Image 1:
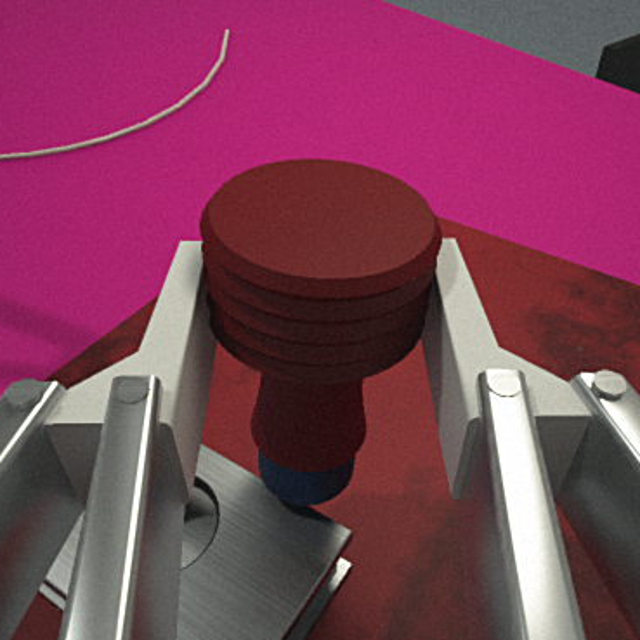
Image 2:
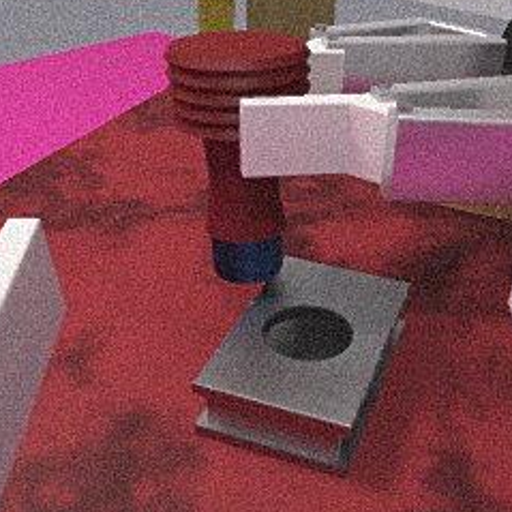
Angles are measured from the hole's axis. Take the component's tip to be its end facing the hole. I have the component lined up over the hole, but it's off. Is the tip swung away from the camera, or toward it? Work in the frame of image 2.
Toward the camera.
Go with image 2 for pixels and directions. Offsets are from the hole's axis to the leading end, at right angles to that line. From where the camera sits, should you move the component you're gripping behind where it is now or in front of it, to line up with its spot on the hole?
In front
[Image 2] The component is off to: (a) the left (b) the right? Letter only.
a
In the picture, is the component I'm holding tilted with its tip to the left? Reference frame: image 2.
No
